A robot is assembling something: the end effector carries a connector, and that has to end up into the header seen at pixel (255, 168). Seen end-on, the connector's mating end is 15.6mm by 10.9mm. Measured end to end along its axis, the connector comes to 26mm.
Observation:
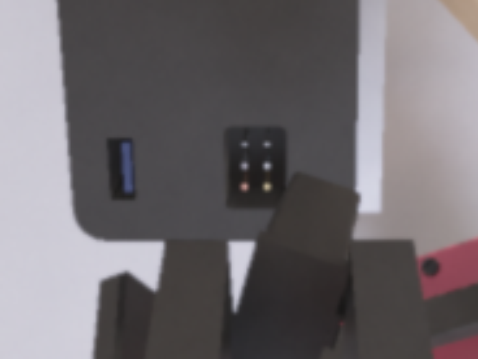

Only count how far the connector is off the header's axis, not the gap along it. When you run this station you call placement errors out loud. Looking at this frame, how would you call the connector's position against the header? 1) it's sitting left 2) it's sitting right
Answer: 2

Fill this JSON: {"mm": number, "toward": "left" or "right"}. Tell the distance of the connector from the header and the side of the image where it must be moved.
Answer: {"mm": 10.0, "toward": "left"}

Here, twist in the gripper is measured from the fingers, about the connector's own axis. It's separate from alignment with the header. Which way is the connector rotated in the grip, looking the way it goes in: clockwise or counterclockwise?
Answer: clockwise

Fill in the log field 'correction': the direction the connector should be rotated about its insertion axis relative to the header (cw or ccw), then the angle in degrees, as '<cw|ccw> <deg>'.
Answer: ccw 16

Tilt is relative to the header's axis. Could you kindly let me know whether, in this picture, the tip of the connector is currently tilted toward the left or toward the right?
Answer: The tip is tilted toward the right.

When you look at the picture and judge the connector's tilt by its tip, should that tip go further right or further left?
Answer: The tip should go further left.

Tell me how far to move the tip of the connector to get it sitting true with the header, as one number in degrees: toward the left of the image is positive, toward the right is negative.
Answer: 10°
